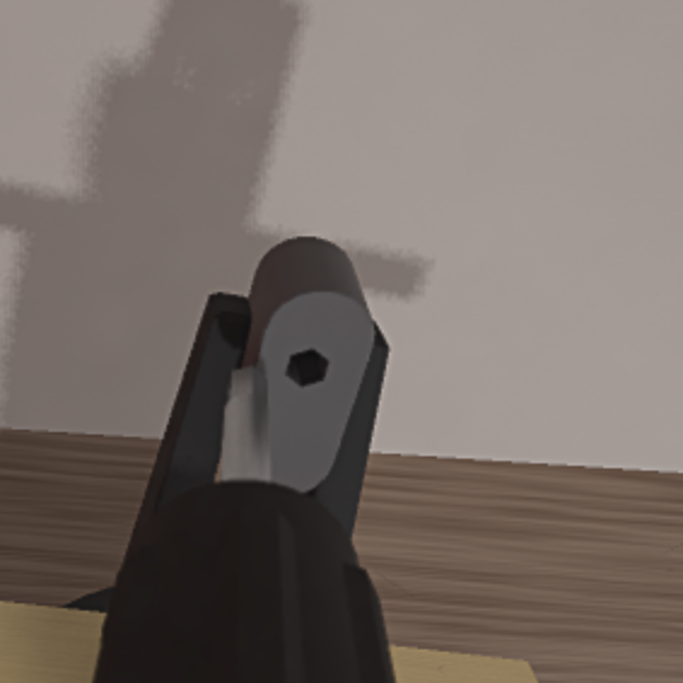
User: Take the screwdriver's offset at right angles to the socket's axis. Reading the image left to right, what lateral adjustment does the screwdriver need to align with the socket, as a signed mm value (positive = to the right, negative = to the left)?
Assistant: +8.0 mm

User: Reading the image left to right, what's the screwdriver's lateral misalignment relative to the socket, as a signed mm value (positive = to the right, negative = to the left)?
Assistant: -8.0 mm

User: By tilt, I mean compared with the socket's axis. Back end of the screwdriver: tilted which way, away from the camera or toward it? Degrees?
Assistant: Toward the camera, 11°

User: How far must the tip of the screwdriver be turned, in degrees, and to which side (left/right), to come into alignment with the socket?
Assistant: 2 degrees, left

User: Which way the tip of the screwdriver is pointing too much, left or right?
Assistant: It points too much to the right.

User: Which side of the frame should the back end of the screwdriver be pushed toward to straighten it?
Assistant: Right
